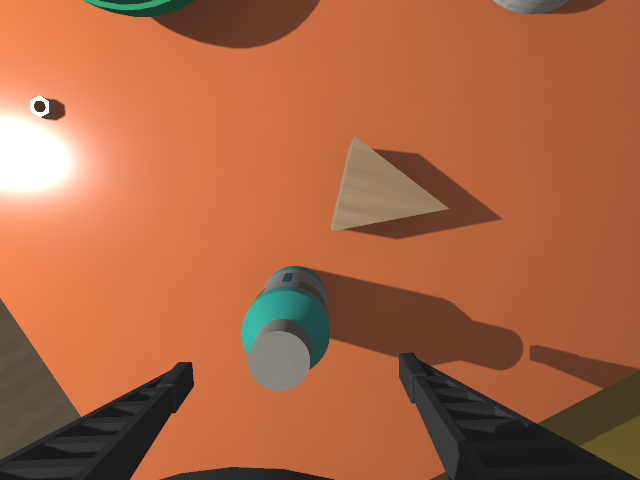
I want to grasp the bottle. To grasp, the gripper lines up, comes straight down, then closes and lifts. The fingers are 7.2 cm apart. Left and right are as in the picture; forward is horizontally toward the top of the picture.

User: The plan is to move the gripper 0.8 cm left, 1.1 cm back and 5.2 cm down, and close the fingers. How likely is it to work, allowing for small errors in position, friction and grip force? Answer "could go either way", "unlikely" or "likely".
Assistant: likely
